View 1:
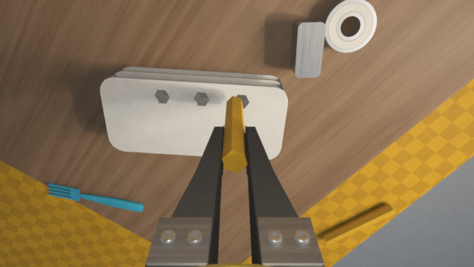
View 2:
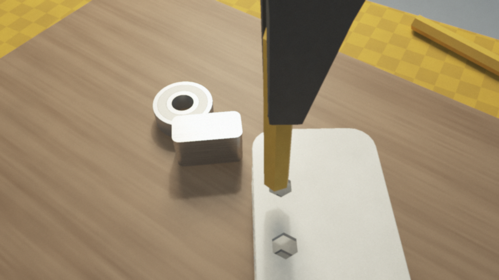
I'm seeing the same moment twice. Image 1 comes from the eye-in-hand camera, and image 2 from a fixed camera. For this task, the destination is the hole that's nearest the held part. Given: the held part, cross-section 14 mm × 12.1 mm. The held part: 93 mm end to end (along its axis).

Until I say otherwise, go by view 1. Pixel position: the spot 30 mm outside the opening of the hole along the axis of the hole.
(240, 115)
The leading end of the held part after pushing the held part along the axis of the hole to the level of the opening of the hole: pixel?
(235, 97)
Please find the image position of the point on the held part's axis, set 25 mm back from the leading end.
(234, 114)
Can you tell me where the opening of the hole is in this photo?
(241, 101)
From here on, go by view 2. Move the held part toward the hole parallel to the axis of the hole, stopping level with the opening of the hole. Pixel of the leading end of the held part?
(275, 194)
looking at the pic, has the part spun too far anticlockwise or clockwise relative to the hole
clockwise
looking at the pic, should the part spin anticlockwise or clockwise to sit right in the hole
anticlockwise
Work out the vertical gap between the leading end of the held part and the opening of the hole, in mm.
14
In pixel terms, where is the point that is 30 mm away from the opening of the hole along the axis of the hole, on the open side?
(283, 154)
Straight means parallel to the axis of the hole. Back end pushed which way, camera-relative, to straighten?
Toward the camera.
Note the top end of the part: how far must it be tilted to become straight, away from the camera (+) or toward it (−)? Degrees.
-2°
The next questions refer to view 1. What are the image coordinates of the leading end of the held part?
(234, 103)
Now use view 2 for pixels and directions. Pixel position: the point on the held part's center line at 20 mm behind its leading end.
(277, 157)
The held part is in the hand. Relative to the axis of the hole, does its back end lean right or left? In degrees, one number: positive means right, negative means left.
-2
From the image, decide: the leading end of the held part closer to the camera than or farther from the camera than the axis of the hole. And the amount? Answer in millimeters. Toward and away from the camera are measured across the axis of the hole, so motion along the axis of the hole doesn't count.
6 mm closer
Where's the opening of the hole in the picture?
(280, 186)
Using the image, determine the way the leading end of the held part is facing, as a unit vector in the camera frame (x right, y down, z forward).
[0.03, 0.64, 0.77]
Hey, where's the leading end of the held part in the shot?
(276, 180)
